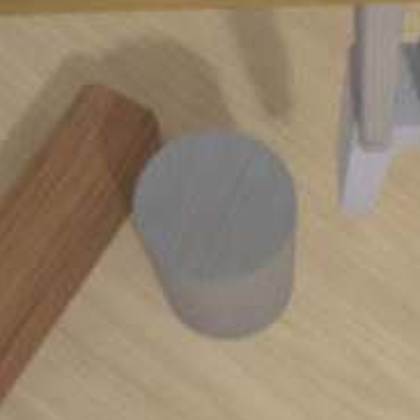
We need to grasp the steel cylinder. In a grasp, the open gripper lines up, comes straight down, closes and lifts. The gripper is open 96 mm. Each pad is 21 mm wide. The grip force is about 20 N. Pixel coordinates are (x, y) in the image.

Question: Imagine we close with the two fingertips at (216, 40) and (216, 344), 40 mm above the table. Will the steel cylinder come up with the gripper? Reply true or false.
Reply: true
